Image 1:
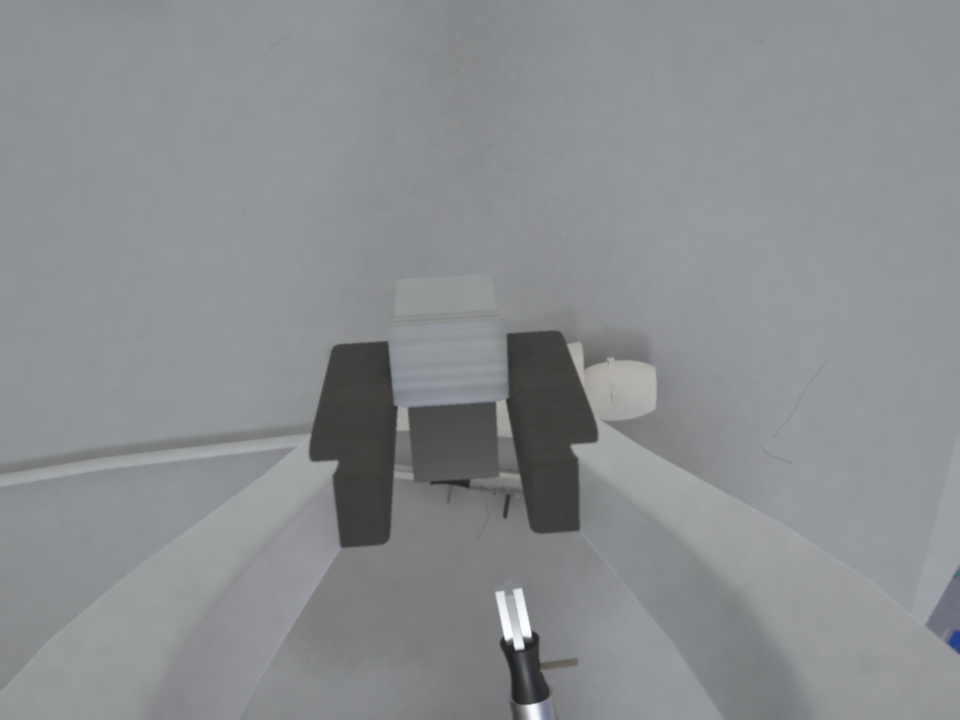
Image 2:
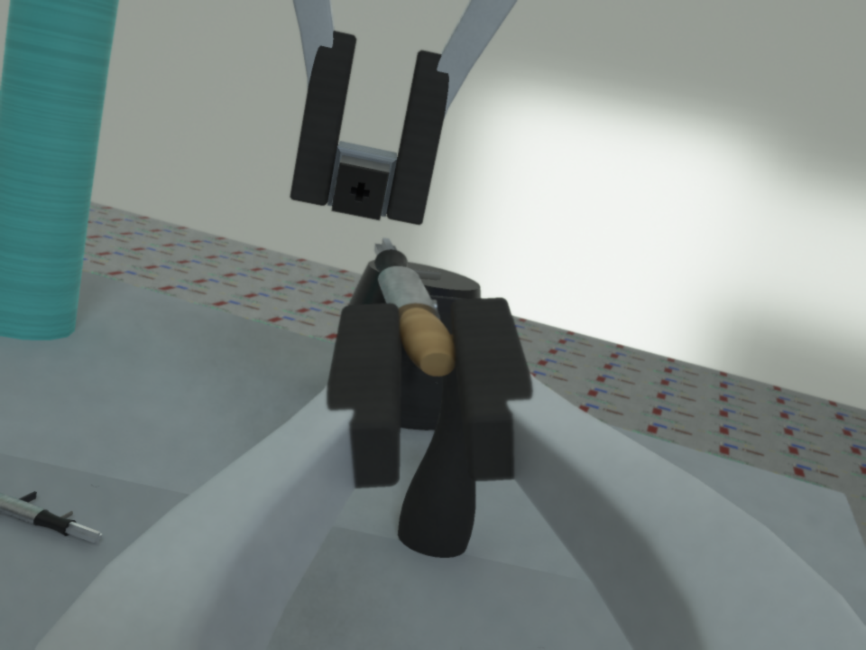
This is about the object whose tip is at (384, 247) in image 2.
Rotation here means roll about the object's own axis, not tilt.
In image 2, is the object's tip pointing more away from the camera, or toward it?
Away
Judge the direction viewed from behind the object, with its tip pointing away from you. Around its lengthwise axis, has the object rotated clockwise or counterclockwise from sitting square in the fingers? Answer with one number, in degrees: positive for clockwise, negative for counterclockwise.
+12
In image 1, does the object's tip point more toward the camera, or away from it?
Toward
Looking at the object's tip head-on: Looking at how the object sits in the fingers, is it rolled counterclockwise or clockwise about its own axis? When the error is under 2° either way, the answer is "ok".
Counterclockwise
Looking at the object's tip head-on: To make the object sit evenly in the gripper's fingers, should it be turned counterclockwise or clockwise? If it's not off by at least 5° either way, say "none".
Clockwise
